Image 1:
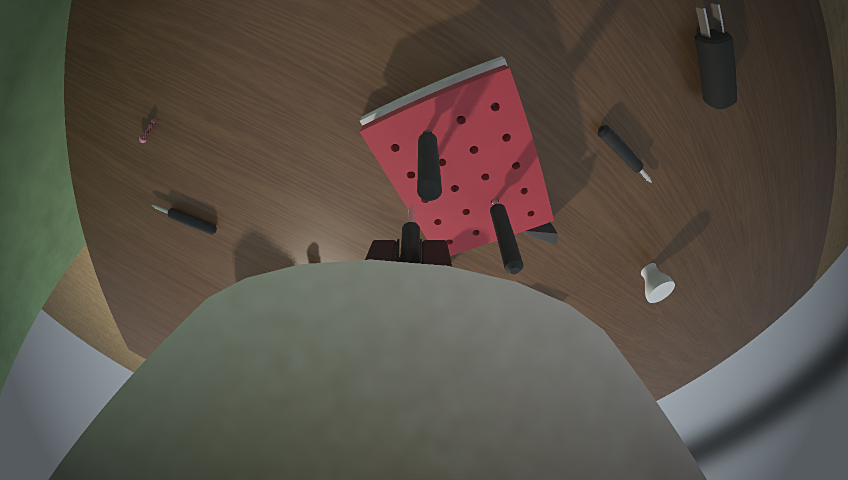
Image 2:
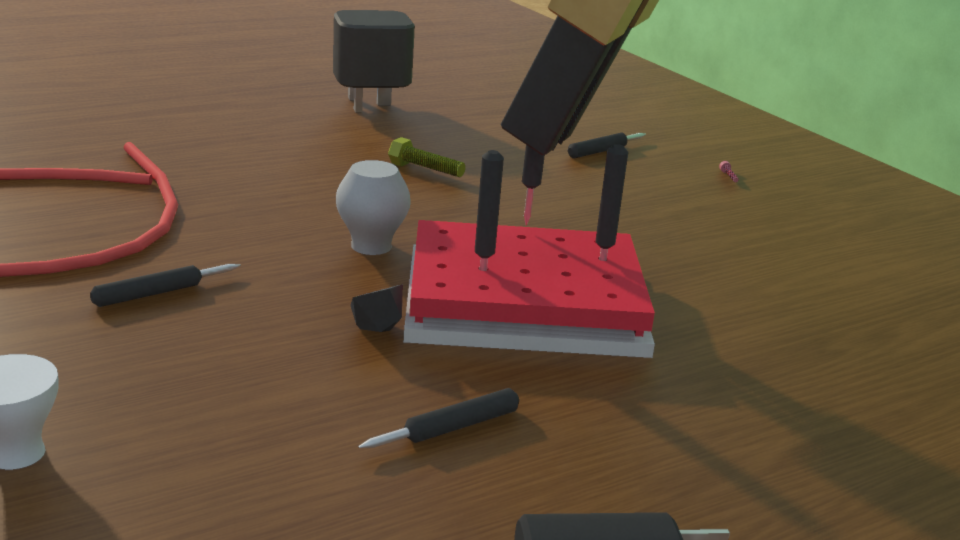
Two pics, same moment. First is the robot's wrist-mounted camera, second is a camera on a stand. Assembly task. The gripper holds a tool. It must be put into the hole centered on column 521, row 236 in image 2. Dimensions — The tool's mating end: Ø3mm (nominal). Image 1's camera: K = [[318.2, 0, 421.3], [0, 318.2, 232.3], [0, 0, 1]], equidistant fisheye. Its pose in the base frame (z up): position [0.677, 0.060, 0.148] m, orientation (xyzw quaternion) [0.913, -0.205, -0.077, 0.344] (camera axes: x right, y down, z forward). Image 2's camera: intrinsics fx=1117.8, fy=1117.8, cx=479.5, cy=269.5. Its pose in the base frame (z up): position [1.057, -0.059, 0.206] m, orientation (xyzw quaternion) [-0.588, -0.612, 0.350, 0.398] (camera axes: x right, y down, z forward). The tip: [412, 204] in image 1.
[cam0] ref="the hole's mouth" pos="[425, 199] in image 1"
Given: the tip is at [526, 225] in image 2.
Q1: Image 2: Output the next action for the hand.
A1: Shift the tool 1.4 mm left and 6.5 mm to the near side. Then push it straight in.
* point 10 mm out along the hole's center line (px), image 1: [425, 211]
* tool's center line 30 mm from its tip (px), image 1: [410, 244]
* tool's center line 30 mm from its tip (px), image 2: [534, 157]
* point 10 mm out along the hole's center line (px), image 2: [523, 214]
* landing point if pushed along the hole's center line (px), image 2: [525, 230]
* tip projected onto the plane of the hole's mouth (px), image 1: [412, 201]
